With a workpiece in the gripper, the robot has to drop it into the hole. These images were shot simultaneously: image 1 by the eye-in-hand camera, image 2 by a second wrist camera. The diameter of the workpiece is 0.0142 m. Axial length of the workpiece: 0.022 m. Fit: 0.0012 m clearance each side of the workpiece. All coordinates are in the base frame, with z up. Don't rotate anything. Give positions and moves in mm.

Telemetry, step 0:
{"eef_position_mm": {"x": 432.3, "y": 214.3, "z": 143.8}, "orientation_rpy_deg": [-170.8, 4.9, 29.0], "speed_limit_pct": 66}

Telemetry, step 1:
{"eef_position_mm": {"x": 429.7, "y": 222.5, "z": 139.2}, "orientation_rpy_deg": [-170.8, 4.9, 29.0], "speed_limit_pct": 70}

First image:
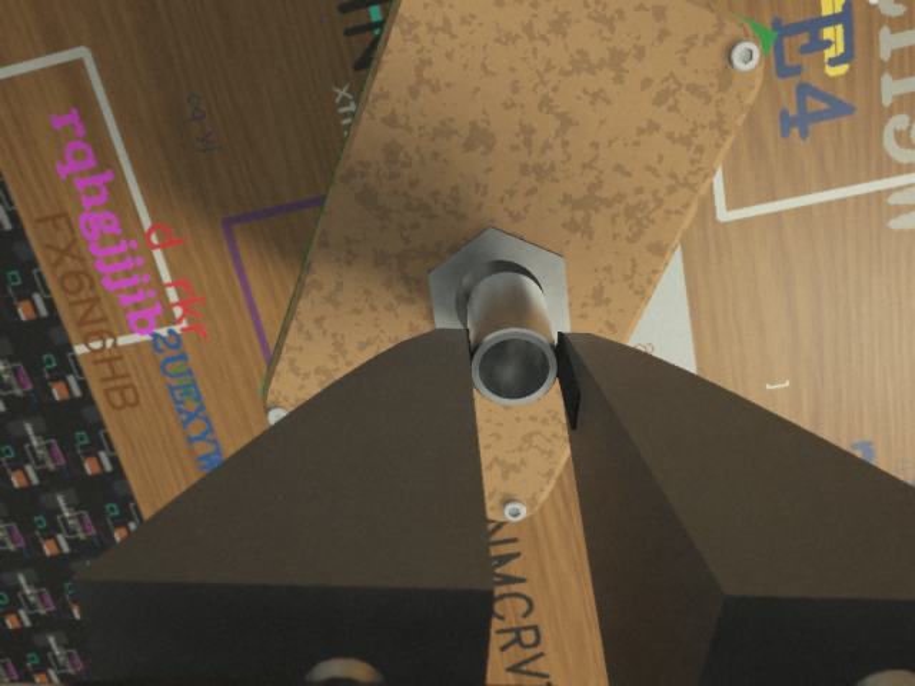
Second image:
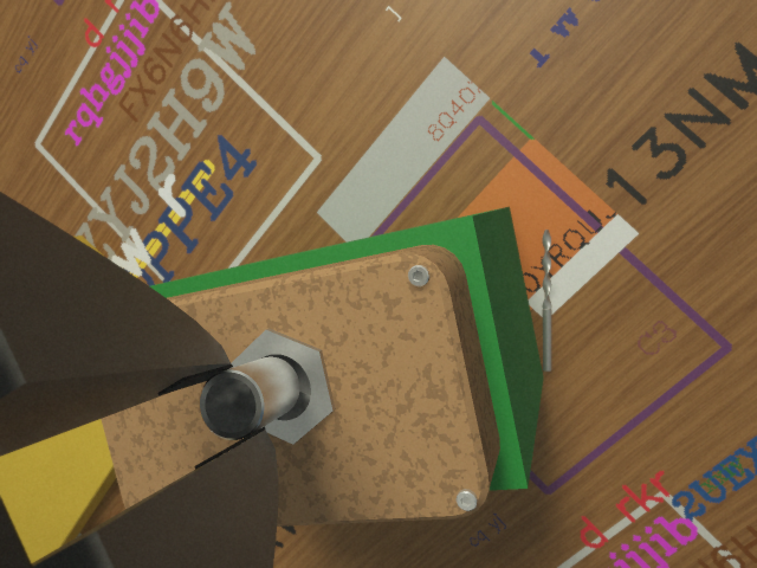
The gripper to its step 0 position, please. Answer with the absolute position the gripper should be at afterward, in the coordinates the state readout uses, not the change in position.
{"x": 432.3, "y": 214.3, "z": 143.8}

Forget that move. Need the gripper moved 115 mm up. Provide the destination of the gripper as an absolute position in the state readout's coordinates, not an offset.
{"x": 429.7, "y": 222.5, "z": 254.2}
